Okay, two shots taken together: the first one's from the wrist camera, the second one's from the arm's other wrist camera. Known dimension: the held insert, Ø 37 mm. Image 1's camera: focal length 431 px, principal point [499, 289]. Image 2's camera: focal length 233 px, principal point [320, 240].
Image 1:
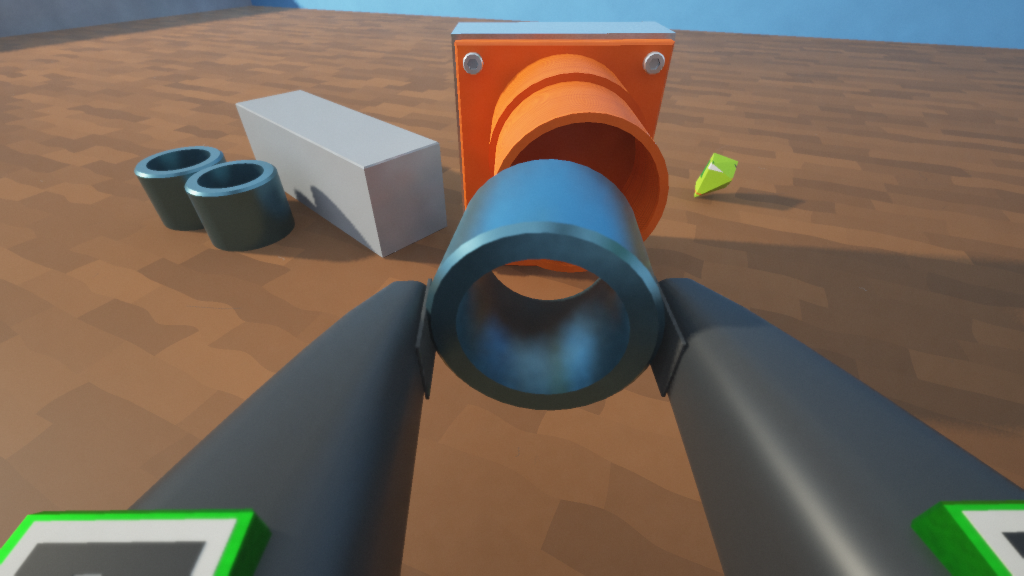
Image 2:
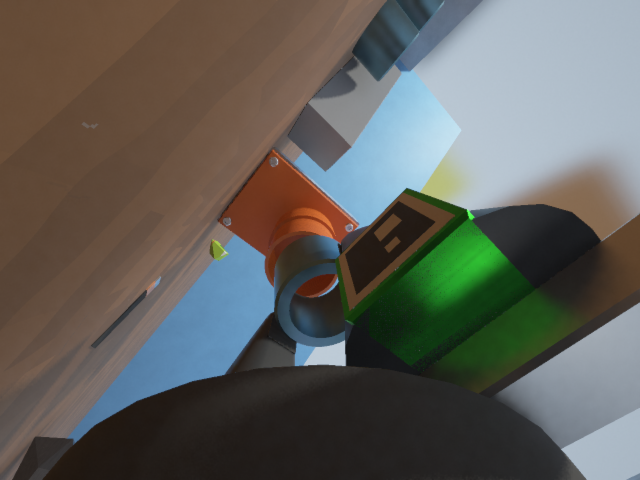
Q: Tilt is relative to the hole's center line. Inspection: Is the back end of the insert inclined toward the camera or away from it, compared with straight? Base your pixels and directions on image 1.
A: The back end is inclined 6° toward the camera.

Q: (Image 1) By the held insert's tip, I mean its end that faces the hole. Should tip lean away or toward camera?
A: toward
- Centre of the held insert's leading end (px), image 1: [546, 247]
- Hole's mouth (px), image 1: [578, 202]
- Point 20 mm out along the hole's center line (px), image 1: [590, 247]
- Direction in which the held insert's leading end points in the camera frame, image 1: [0.12, -0.55, 0.82]
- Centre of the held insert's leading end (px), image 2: [314, 272]
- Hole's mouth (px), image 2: [302, 267]
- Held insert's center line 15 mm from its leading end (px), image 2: [320, 288]
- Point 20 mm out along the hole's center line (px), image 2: [302, 285]
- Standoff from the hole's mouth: 20 mm
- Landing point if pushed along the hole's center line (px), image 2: [313, 255]
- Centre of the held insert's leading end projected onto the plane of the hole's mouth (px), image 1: [541, 202]
